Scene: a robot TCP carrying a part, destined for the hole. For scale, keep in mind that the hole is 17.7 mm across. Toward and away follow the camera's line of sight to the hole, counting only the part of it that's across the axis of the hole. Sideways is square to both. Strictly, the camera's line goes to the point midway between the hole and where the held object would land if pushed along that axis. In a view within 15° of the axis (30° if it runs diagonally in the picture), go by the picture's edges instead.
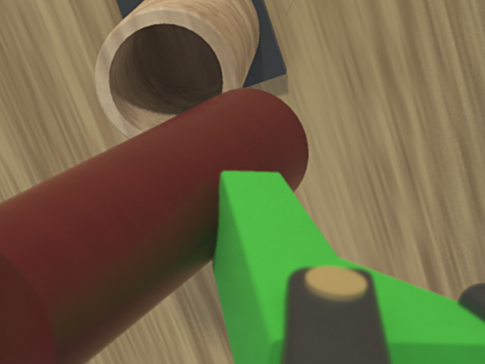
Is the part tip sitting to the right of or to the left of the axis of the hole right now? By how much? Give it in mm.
15.1 mm right
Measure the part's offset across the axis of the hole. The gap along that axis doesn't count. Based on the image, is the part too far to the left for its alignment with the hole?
No
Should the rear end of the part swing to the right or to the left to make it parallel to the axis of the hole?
right
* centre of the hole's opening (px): (165, 82)
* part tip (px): (248, 149)
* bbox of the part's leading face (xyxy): [192, 88, 308, 208]
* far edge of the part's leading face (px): (223, 199)
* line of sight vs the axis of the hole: 18°
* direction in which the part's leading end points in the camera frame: [0.53, -0.35, 0.77]
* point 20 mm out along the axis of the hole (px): (138, 120)
